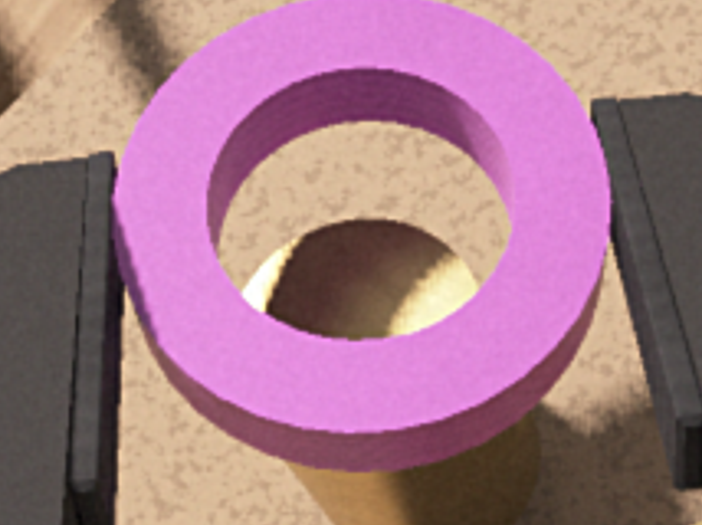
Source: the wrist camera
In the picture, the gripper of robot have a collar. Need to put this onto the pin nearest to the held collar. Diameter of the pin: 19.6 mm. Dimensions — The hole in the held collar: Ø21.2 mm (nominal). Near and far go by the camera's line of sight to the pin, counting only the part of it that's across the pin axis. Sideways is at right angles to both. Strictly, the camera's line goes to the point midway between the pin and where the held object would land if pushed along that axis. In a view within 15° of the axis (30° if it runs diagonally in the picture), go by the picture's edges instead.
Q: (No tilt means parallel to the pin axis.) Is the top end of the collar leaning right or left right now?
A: Right
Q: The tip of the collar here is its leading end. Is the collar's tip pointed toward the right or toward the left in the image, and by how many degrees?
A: Toward the left, 10°
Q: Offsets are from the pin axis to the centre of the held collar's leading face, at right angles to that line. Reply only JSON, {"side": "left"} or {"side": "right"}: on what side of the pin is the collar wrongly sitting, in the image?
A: {"side": "right"}
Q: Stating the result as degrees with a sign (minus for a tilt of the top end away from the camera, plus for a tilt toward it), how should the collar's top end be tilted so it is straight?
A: -5°
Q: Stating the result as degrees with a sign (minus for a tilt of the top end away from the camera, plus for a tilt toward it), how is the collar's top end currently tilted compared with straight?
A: +5°
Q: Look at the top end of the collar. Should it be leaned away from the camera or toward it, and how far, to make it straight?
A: Away from the camera, 5 degrees
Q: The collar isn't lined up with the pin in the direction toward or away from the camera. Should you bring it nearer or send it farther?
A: Nearer
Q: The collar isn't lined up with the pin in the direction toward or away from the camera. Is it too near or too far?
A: Too far
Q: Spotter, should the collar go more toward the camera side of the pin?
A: Yes
